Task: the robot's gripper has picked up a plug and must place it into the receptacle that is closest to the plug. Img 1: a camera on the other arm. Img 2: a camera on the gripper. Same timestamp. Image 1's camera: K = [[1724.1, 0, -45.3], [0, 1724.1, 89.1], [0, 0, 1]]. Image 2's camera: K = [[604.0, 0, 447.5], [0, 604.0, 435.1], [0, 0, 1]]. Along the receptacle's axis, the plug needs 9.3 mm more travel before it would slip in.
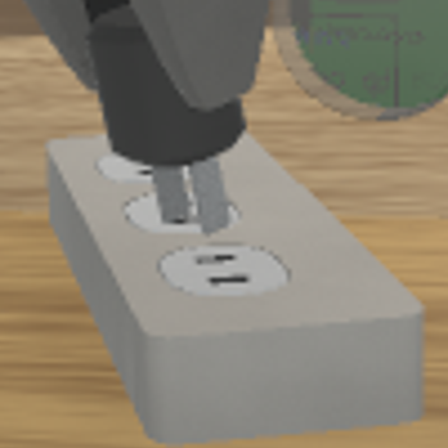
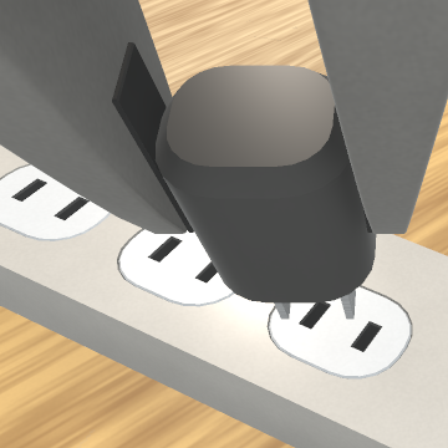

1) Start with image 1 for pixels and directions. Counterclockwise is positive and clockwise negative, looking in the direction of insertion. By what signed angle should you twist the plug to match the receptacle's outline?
-26°
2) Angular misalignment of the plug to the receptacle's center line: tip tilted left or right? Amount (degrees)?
Right, 10 deg
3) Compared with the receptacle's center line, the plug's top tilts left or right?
Left
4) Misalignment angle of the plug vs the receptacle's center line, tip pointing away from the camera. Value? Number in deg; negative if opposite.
+3
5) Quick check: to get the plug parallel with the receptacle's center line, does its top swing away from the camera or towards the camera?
Away
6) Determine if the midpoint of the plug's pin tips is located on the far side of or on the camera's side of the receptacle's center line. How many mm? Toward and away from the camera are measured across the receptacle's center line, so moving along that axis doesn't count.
0 mm
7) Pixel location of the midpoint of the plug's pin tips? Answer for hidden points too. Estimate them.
[197, 224]
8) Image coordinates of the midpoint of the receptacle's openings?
[222, 269]
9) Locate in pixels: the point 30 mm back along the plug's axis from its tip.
[165, 80]
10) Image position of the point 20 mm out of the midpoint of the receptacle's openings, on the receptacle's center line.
[219, 171]
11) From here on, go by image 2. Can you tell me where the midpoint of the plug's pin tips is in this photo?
[319, 306]
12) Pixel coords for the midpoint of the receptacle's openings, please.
[340, 325]
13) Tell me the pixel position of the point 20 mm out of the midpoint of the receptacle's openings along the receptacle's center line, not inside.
[331, 253]
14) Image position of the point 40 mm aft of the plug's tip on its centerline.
[260, 140]
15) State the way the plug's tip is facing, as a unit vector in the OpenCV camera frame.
[0.00, 0.37, 0.93]
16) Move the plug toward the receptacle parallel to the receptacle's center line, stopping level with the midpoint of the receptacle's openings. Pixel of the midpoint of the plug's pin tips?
[324, 337]
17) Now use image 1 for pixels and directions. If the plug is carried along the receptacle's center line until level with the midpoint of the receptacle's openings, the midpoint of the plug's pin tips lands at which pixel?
[198, 269]
